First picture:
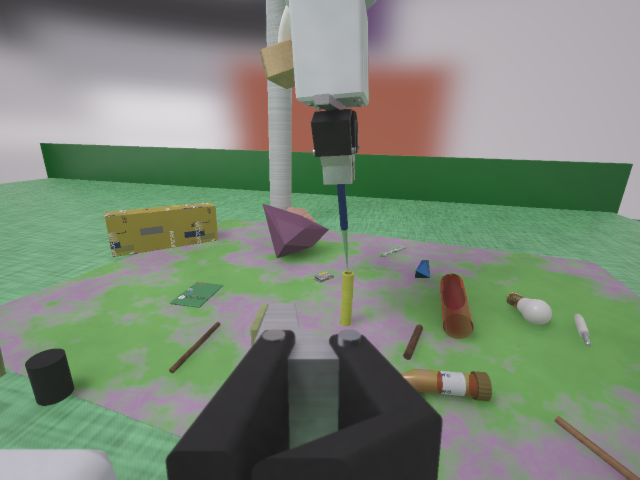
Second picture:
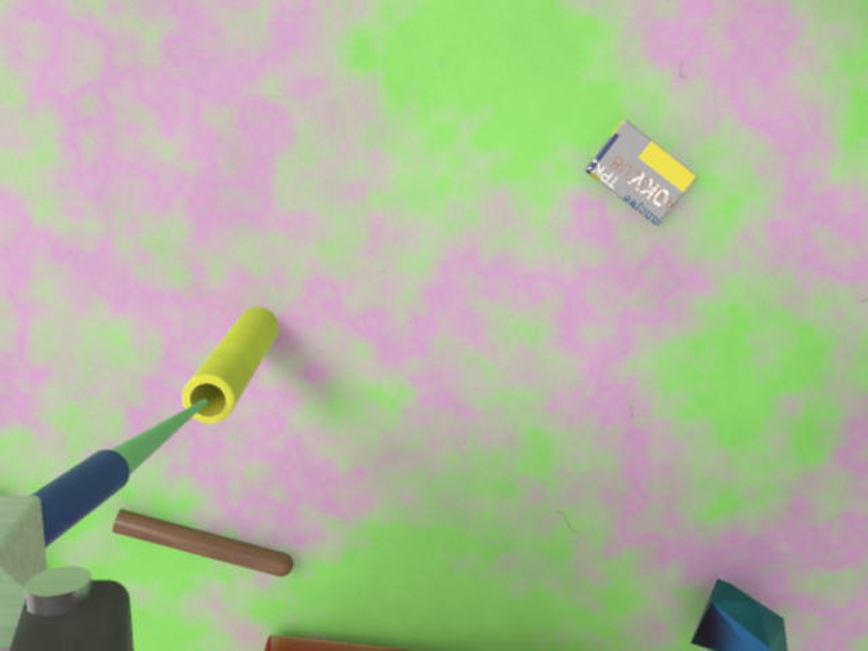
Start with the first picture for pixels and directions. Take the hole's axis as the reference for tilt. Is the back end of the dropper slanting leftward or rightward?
It slants leftward.

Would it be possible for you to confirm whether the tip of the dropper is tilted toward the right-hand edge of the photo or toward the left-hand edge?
It is tilted toward the right-hand edge.

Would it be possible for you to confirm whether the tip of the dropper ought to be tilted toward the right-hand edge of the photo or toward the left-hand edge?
It ought to be tilted toward the left-hand edge.

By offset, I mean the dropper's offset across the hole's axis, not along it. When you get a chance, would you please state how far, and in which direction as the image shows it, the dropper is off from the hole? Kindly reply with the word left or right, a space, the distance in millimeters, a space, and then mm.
left 1 mm

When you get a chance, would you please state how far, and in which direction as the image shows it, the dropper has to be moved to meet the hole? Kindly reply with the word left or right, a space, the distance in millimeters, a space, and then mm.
right 1 mm

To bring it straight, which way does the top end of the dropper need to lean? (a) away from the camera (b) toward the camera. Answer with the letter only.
a
